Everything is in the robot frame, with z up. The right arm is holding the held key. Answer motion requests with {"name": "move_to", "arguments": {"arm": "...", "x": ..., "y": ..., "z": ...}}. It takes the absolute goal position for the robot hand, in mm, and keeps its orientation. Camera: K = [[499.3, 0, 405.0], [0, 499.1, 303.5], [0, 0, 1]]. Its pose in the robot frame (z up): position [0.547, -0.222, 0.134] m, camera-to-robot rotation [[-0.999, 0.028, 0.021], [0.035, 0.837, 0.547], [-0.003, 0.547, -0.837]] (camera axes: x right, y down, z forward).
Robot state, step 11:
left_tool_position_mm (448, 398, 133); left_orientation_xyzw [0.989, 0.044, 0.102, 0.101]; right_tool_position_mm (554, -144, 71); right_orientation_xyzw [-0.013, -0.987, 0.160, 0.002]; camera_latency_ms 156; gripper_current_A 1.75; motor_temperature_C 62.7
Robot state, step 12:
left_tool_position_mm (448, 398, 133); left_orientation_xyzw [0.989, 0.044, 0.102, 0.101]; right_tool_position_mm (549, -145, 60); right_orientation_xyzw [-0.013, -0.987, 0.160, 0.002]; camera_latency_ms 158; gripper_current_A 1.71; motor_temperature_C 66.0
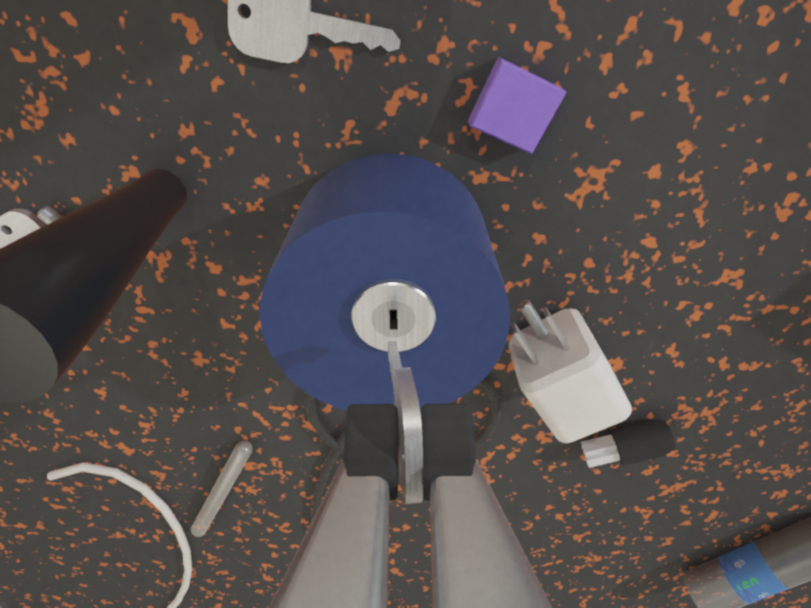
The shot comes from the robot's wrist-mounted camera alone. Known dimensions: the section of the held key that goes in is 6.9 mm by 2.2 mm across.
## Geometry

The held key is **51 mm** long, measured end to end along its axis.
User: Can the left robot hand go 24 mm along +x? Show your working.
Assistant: Now at (448, 398, 133)
Move by (24, 0, 0)
x: 448 + 24 = 472
y: 398 + 0 = 398
z: 133 + 0 = 133
So: {"name": "move_to", "arguments": {"arm": "left", "x": 472, "y": 398, "z": 133}}
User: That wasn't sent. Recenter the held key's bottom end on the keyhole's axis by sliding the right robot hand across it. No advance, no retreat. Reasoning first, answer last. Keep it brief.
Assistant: Now at (549, -145, 60)
Move by (0, -3, 0)
x: 549 + 0 = 549
y: -145 - 3 = -148
z: 60 + 0 = 60
So: {"name": "move_to", "arguments": {"arm": "right", "x": 549, "y": -148, "z": 60}}
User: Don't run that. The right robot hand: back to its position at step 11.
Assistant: {"name": "move_to", "arguments": {"arm": "right", "x": 554, "y": -144, "z": 71}}
